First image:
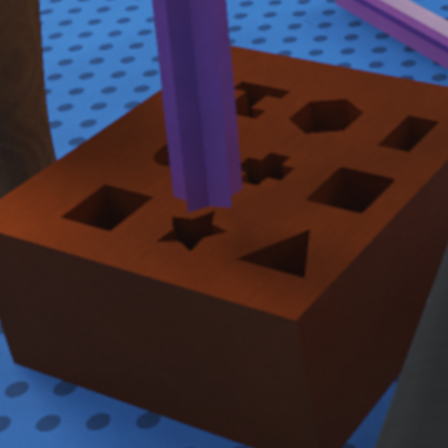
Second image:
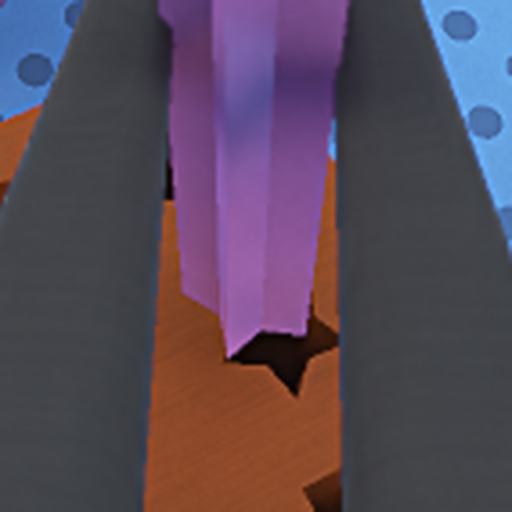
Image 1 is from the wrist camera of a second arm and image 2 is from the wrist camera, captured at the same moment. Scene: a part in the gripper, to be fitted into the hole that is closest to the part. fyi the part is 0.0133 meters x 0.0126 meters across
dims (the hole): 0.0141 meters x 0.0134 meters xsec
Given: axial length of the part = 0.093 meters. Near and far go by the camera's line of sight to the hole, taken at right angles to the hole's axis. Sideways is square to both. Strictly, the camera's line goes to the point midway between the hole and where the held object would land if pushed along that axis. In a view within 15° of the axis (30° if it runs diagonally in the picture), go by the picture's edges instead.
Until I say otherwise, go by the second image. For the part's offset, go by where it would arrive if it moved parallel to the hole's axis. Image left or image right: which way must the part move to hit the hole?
Image right
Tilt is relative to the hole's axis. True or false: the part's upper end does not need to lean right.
false
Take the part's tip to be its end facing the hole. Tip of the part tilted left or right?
Right
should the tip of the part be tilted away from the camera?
no
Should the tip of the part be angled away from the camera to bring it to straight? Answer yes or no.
no
